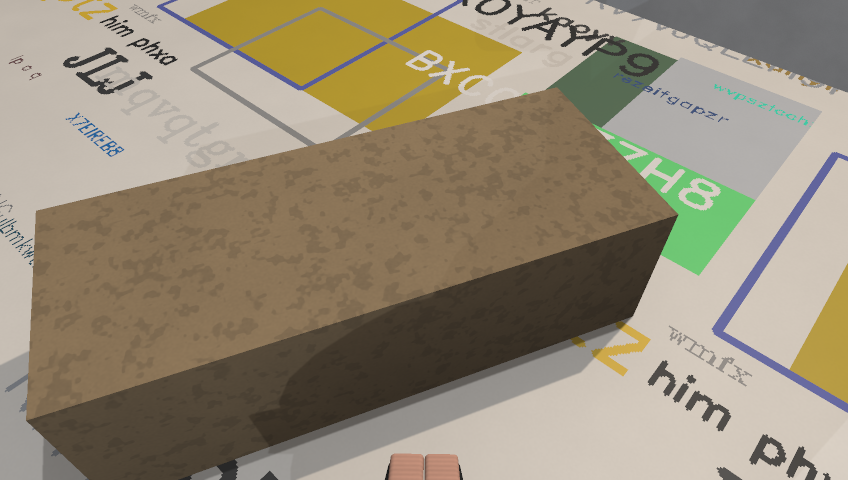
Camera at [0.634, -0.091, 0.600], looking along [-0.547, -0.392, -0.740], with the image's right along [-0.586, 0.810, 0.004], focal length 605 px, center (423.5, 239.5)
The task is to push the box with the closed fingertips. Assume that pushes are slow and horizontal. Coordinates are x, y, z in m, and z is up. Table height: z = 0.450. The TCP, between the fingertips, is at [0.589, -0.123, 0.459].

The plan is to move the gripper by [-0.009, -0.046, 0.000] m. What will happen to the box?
It slides, and turns clockwise by about 15° (seen from above).

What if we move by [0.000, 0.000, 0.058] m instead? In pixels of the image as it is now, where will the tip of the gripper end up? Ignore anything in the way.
[424, 331]
